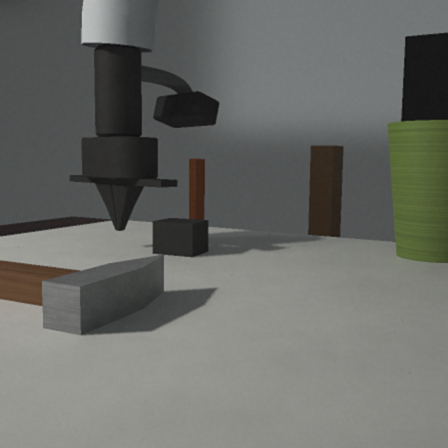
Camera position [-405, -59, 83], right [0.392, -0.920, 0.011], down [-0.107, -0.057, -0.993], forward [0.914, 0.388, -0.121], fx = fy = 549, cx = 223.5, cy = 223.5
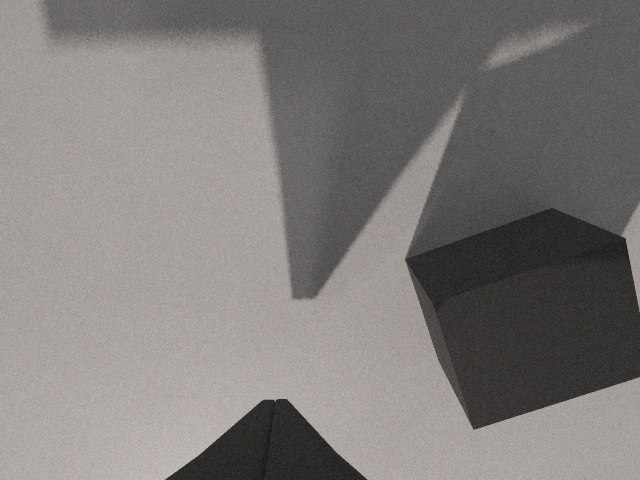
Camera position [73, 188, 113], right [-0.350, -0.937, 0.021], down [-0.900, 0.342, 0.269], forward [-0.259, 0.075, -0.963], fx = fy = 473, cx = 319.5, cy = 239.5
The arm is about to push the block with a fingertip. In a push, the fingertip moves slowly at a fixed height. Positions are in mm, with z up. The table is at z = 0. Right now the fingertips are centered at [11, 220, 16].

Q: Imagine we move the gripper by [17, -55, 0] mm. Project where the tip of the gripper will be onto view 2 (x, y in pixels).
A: [478, 267]

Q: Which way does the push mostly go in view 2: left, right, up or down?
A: right

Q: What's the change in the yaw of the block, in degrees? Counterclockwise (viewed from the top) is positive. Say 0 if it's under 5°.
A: -37
